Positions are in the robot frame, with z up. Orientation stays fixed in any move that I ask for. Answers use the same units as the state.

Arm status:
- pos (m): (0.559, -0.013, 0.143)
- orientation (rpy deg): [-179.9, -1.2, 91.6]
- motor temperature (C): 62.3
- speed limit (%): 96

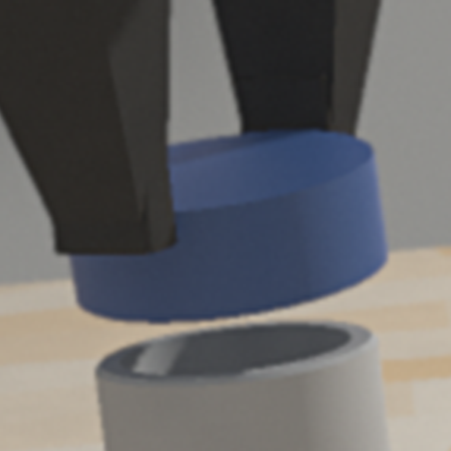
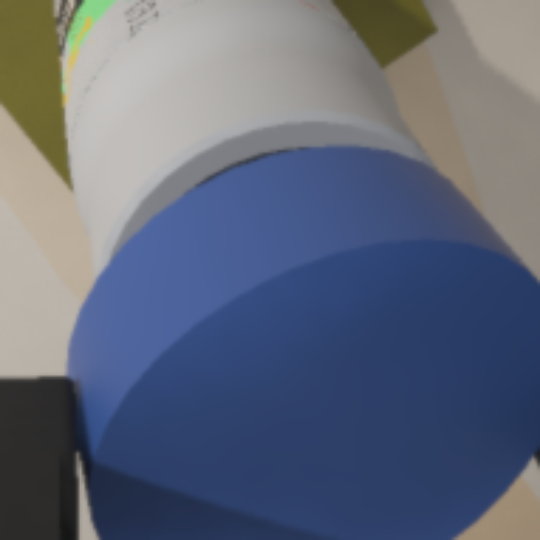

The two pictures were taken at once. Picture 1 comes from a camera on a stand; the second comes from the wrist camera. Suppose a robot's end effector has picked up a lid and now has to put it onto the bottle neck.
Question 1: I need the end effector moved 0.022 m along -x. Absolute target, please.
(0.537, -0.013, 0.143)

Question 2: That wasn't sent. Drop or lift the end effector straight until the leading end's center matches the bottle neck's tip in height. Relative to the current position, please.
(0.000, 0.000, -0.012)
